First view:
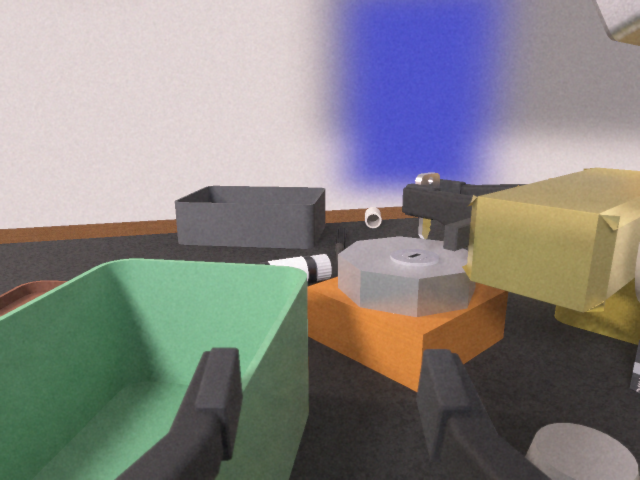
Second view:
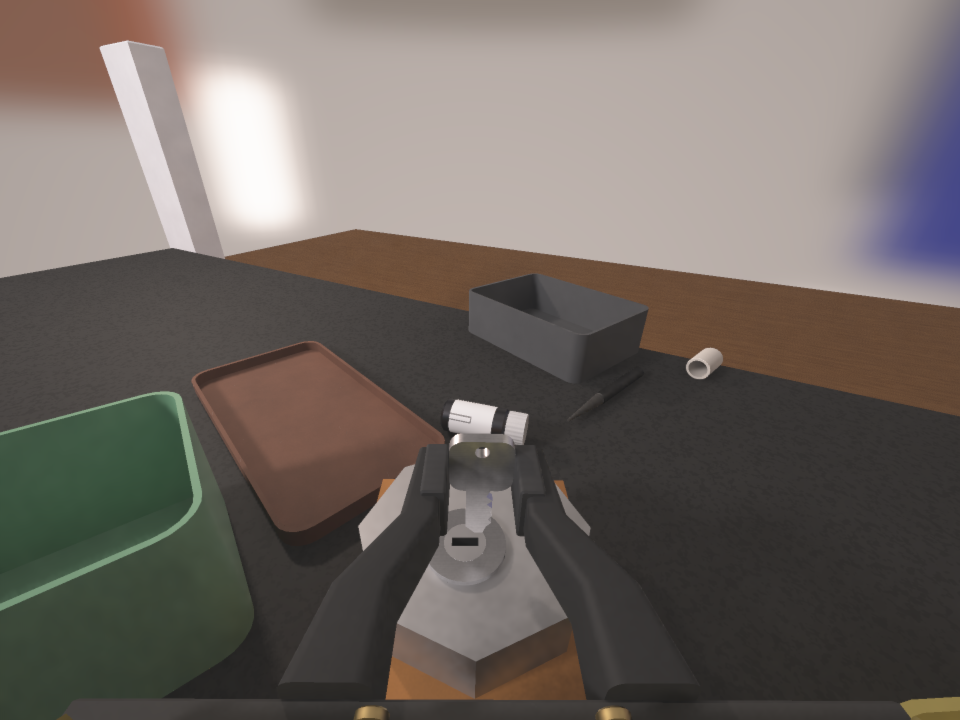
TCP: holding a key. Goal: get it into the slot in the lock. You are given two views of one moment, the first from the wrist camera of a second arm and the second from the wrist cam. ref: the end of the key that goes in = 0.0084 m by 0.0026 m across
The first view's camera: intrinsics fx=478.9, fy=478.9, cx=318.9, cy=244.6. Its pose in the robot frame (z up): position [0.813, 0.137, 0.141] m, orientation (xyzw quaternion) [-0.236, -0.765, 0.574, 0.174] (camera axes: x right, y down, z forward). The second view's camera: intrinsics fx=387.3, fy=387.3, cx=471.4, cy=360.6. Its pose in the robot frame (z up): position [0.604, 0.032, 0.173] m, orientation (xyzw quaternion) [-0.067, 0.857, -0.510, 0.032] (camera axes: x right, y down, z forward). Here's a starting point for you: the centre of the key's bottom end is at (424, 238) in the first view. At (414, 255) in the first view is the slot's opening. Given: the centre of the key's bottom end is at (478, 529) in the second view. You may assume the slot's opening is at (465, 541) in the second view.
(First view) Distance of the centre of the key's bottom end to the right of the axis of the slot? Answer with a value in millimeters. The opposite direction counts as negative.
5
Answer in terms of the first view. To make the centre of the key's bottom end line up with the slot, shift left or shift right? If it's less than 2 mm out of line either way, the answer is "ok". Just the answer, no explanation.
Left
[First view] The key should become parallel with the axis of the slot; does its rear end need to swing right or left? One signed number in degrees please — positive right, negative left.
-1
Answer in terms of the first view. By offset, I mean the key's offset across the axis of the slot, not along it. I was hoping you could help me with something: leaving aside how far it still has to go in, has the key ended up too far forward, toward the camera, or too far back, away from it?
back
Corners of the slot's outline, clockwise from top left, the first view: (407, 256), (417, 253), (421, 254), (412, 257)
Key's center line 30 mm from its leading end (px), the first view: (427, 186)
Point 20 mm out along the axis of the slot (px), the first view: (416, 222)
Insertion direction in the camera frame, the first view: [0.01, 0.96, 0.28]
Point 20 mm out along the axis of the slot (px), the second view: (465, 500)
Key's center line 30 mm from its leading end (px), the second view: (481, 458)
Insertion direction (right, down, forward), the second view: [-0.01, 0.88, 0.48]
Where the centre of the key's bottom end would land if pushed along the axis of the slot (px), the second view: (477, 549)
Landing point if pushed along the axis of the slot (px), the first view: (423, 255)
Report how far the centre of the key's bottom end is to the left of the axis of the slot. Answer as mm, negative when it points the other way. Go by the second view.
-4
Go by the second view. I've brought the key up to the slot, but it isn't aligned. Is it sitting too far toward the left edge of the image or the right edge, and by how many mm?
The right edge, 4 mm
